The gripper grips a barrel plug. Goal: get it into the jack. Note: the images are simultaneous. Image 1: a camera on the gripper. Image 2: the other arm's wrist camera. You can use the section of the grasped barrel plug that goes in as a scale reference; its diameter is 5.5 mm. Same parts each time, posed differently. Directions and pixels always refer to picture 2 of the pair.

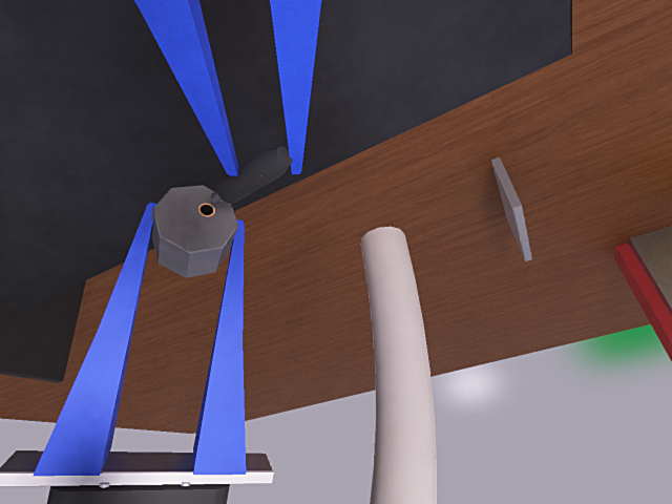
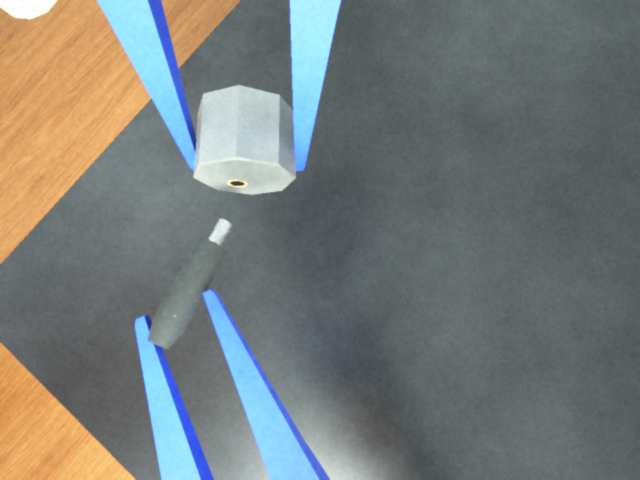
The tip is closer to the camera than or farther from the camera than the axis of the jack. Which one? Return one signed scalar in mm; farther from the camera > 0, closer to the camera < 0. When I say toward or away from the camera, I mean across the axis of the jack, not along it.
-3.6
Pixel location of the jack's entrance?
[237, 183]
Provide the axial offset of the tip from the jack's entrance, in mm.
16.5 mm

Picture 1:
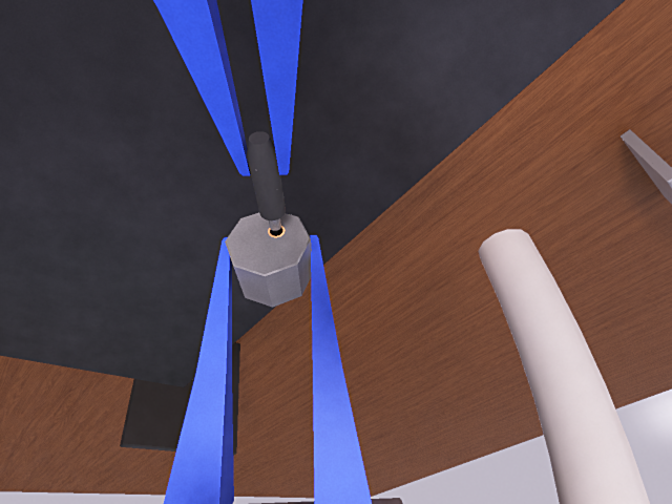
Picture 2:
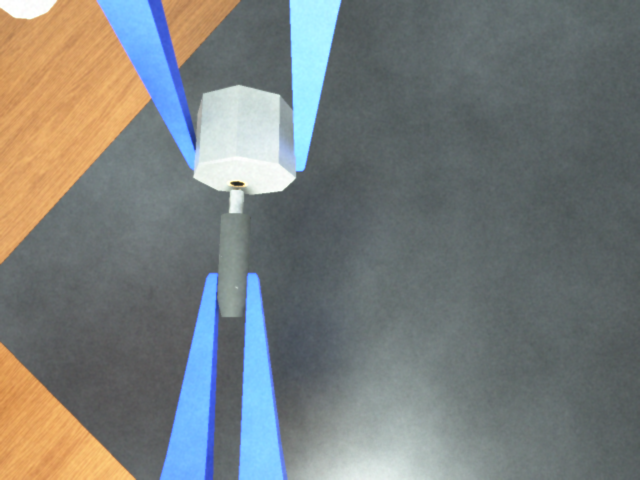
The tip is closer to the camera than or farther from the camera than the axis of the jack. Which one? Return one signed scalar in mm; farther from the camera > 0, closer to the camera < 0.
0.0
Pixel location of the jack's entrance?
[237, 183]
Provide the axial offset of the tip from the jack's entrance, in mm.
2.7 mm

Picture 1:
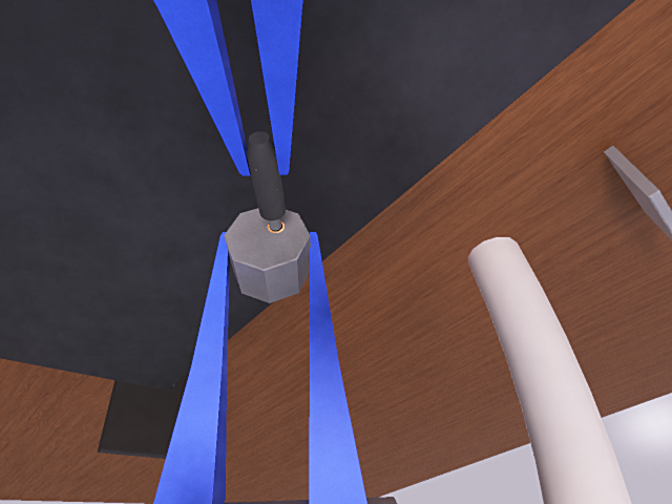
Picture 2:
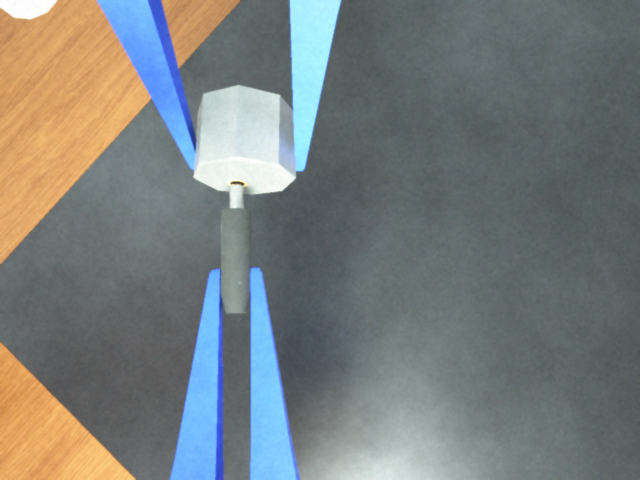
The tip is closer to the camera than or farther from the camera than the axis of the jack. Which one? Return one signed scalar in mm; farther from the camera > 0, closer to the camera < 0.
-1.6
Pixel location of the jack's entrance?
[237, 183]
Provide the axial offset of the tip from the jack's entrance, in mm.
1.4 mm

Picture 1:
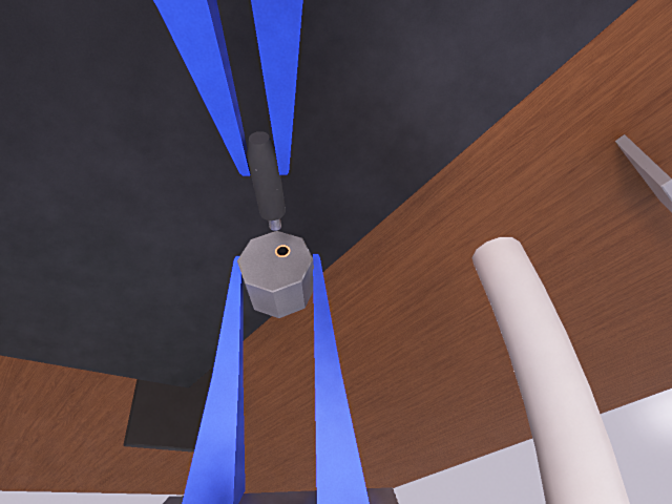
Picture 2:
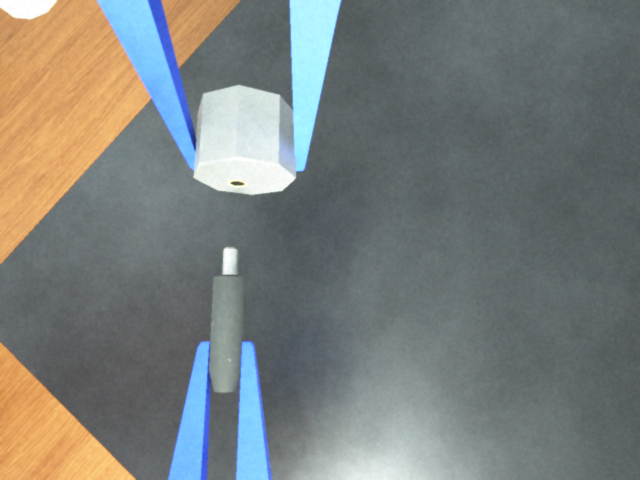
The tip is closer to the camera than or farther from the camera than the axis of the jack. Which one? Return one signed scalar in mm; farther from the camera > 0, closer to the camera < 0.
-6.7
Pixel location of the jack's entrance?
[237, 183]
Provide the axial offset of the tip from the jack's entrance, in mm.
27.5 mm
